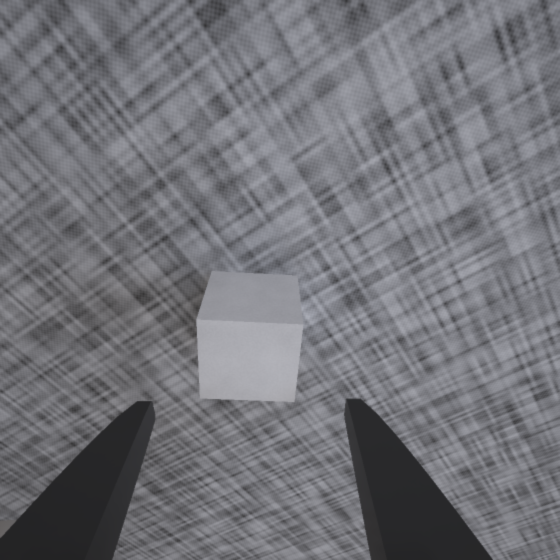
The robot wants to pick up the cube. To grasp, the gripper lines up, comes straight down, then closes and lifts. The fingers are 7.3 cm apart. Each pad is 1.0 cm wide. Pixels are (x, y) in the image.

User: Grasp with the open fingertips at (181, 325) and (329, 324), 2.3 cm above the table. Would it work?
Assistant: Yes
